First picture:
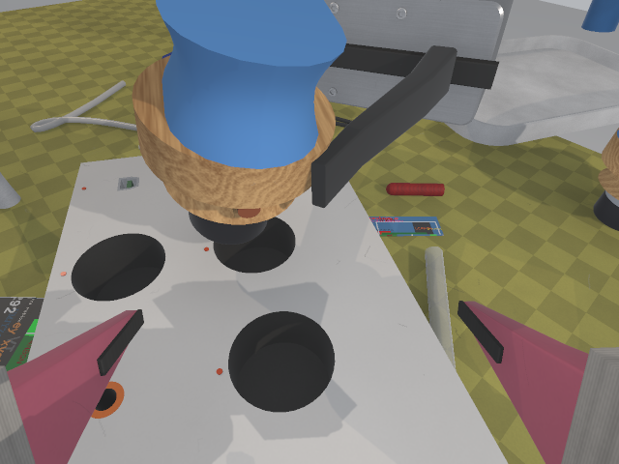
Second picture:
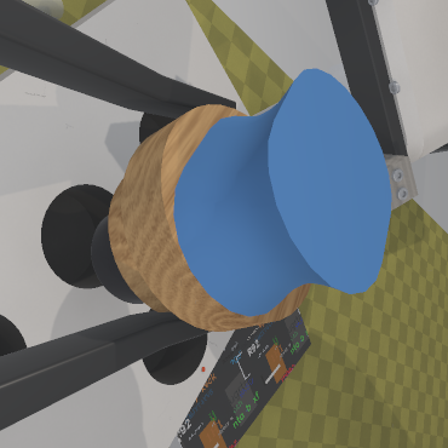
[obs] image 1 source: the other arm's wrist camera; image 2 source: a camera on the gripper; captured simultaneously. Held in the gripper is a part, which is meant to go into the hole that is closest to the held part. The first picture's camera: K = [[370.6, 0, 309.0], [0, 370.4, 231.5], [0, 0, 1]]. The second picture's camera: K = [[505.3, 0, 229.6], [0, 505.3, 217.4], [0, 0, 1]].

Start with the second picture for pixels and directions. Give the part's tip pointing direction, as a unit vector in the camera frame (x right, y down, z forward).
[-0.72, 0.29, 0.63]
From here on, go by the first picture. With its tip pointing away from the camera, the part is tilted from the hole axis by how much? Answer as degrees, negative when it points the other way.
8
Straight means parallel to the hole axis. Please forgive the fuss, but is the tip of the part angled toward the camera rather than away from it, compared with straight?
No
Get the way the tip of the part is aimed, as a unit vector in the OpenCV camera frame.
[-0.23, 0.62, 0.75]
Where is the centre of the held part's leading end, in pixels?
(229, 215)
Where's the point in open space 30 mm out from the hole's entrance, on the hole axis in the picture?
(249, 185)
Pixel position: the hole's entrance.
(254, 241)
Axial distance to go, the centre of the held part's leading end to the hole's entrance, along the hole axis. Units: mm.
16 mm
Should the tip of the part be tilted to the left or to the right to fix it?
The tip should be tilted to the right.
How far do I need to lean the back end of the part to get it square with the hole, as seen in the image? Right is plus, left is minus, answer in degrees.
-10°
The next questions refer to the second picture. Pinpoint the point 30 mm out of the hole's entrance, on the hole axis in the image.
(147, 231)
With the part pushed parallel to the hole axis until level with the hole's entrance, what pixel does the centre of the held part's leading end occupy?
(102, 258)
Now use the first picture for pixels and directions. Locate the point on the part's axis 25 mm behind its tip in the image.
(233, 168)
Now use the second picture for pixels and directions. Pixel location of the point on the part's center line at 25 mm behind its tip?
(182, 236)
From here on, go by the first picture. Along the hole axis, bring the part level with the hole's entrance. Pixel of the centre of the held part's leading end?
(233, 241)
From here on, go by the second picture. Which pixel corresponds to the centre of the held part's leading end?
(131, 257)
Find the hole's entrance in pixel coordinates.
(90, 236)
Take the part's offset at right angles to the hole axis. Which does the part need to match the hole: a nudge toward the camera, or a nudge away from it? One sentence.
It needs a nudge toward the camera.
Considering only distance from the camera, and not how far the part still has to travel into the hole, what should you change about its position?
Move it closer to the camera
